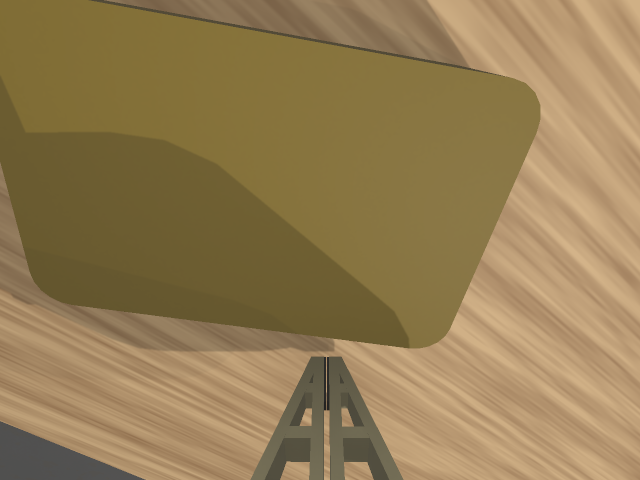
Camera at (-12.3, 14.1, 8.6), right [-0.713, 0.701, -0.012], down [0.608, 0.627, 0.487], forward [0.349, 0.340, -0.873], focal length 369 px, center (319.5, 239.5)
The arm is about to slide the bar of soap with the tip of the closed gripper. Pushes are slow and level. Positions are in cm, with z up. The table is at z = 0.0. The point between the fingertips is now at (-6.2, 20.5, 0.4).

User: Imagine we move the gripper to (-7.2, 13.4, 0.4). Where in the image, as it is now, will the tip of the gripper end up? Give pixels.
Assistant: (147, 182)

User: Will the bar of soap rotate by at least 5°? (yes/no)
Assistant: yes
